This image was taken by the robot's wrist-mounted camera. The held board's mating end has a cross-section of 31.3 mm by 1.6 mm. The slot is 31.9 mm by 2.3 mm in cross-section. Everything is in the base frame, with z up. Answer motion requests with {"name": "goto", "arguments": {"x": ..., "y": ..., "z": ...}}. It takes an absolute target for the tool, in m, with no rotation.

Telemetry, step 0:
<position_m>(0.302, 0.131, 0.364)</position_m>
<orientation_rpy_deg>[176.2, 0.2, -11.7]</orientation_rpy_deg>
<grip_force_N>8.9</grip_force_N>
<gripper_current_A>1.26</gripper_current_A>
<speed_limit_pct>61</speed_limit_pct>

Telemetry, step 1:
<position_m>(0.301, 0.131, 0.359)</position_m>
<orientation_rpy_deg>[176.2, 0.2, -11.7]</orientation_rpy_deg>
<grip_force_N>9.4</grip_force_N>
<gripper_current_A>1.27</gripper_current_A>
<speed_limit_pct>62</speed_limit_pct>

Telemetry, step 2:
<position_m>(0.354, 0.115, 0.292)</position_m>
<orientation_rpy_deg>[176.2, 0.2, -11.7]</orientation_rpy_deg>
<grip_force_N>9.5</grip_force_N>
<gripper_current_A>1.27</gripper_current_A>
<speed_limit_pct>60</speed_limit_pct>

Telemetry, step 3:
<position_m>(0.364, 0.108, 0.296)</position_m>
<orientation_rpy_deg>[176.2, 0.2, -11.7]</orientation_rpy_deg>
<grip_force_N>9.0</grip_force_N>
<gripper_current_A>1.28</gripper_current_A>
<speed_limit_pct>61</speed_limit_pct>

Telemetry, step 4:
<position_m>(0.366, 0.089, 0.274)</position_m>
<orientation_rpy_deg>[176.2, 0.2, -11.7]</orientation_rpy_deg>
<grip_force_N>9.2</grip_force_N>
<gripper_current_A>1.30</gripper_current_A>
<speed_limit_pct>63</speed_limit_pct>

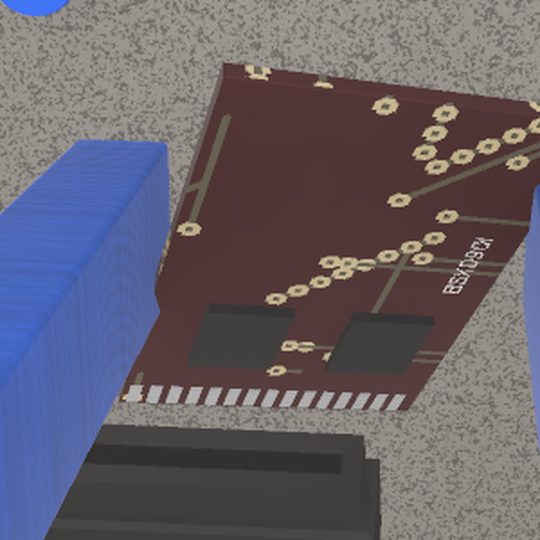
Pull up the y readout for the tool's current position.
0.089

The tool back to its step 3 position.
{"name": "goto", "arguments": {"x": 0.364, "y": 0.108, "z": 0.296}}
